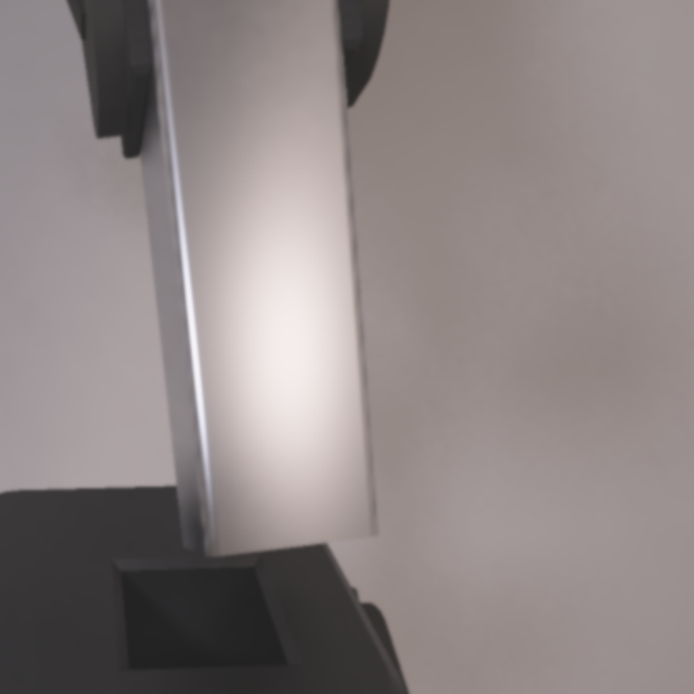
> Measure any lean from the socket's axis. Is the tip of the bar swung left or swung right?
It's swung right.
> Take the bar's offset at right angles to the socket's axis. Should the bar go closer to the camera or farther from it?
Closer
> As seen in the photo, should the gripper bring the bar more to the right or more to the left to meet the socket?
It should bring it more to the left.
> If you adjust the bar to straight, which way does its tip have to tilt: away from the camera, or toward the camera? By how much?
Away from the camera, 30 degrees
